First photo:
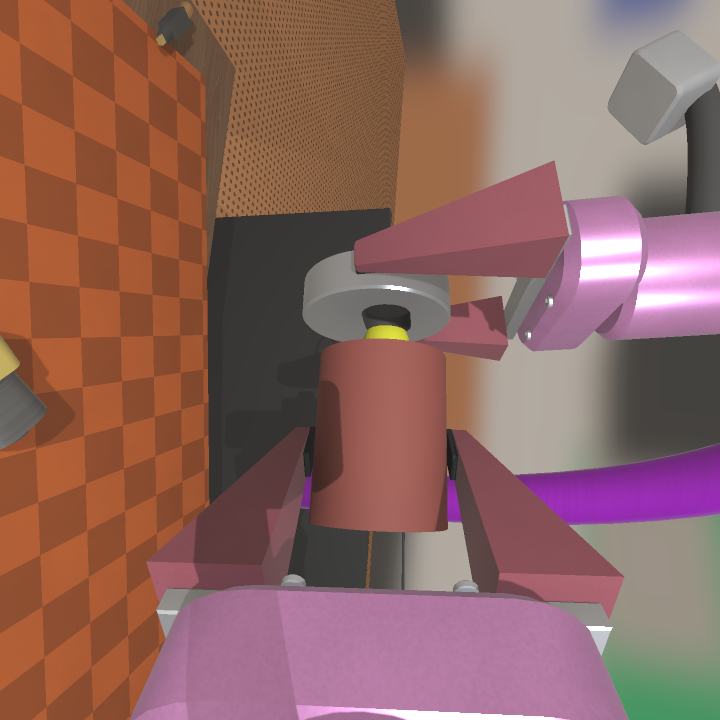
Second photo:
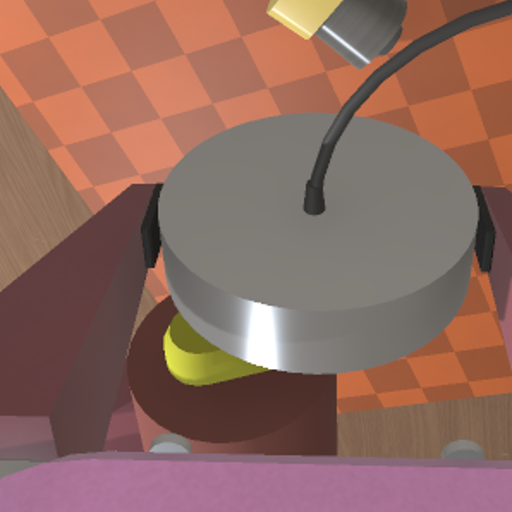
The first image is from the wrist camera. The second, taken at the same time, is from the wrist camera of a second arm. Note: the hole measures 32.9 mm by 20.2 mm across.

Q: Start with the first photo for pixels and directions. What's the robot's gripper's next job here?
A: Turn the grasped fitting 16.1° counterclockwise, as seen from its back end. Shift the grasped fitting 1.4 mm right and 18.3 mm away from the camera. Then guide it straight in.
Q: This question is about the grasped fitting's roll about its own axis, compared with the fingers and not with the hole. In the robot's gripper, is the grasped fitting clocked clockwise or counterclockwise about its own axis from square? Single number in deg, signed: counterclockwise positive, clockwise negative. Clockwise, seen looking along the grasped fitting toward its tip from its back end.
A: -10.8
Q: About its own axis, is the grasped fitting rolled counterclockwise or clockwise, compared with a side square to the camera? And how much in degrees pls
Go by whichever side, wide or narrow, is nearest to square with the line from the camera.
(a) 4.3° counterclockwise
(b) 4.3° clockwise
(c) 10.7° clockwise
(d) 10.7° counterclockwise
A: c
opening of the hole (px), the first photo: (387, 320)
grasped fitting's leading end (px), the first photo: (383, 337)
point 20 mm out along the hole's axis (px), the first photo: (386, 365)
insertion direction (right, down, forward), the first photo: [0.02, -0.95, 0.31]
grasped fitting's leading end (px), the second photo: (228, 320)
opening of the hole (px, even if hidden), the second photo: (314, 270)
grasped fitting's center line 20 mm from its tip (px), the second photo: (236, 382)
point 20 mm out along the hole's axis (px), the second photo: (314, 339)
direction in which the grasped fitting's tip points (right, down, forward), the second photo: [-0.04, -0.86, -0.50]
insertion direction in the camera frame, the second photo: [-0.02, -0.88, -0.48]
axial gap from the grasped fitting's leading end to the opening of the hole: 14.6 mm
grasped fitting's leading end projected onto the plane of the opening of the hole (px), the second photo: (225, 269)
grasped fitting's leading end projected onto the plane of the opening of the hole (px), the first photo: (383, 302)
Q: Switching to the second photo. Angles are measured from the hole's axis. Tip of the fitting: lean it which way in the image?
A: Right
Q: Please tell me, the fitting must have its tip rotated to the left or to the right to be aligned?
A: To the right.
